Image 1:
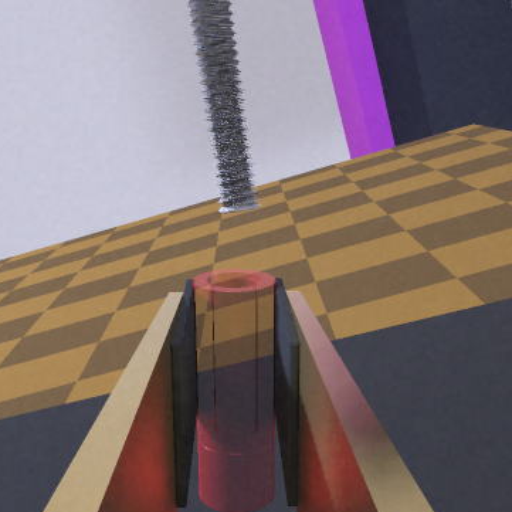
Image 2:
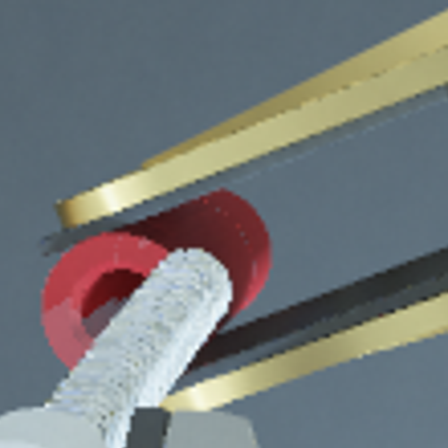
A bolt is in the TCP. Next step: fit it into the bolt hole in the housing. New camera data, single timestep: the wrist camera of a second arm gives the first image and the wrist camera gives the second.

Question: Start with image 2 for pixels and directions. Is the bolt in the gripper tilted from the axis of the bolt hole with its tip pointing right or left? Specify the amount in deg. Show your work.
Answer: Tip at (194, 284)
30 mm back along its center line: (80, 433)
If it were straight, that would be at (106, 354)
The difference has a component of 31.6 px left
At about 15.84 px/mm, that's 31.6 / 15.84 = 2.0 mm
Its rear end leans asin(2.0 / 30) = 4° that way, so its tip points right
Answer: 4° right
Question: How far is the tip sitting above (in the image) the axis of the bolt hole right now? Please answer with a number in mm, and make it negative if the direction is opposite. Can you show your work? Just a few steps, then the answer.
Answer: Tip at (194, 284), bolt hole at (121, 313)
Gap along the axis ≈ 12.9 mm
Pushed straight in, it lands at (223, 261)
Its miss has a component of 51.9 px up in the image
Scale that way ≈ 12.21 px/mm
Offset = 51.9 / 12.21 = 4.3 mm
Answer: 4.3
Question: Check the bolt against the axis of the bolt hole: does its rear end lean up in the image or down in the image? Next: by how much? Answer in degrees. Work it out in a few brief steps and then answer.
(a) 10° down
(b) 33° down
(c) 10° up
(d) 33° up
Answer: Tip at (194, 284)
30 mm back along its center line: (80, 433)
If it were straight, that would be at (106, 354)
The difference has a component of 81.0 px down in the image
At about 15.59 px/mm, that's 81.0 / 15.59 = 5.2 mm
Its rear end leans asin(5.2 / 30) = 10° that way, so its tip points up in the image
Answer: a
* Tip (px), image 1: (240, 210)
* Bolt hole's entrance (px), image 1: (234, 279)
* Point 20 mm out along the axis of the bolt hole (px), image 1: (232, 150)
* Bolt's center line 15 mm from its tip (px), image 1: (223, 100)
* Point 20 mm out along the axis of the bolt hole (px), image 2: (62, 356)
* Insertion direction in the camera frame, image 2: [0.00, -0.23, 0.97]
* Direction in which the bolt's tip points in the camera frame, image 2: [0.07, -0.40, 0.91]
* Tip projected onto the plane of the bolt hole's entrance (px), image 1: (240, 297)
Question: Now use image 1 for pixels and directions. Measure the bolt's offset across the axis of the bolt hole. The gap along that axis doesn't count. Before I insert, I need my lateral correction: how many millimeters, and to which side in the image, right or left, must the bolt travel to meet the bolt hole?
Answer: 0.9 mm, left
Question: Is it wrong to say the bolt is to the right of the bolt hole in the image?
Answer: No
